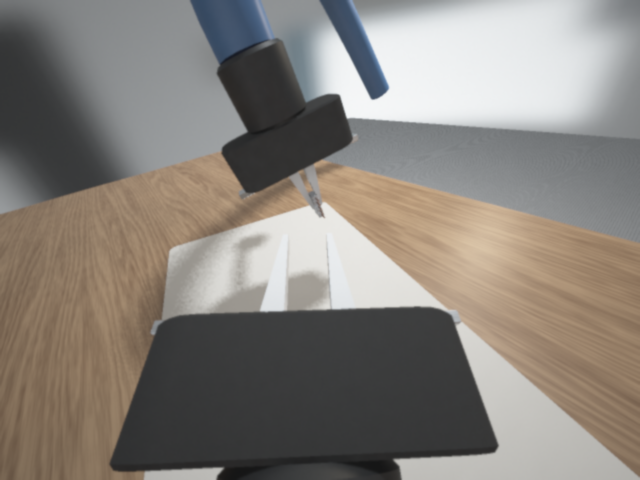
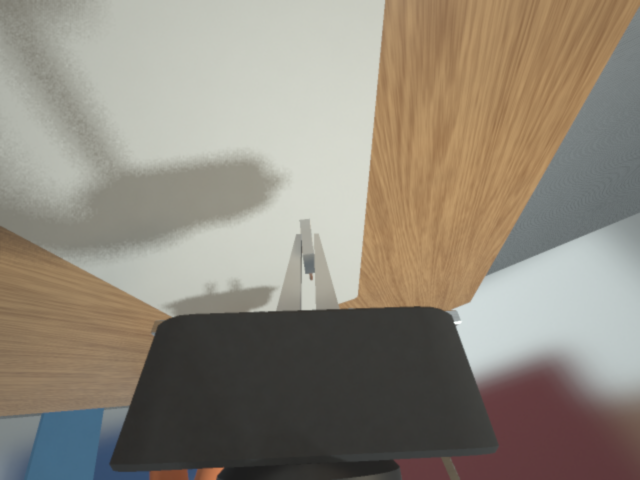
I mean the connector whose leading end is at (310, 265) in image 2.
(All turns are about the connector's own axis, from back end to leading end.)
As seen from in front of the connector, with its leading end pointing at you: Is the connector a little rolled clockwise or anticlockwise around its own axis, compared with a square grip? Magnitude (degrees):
clockwise, 4°

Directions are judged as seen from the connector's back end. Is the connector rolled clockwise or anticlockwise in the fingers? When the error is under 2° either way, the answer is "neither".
anticlockwise
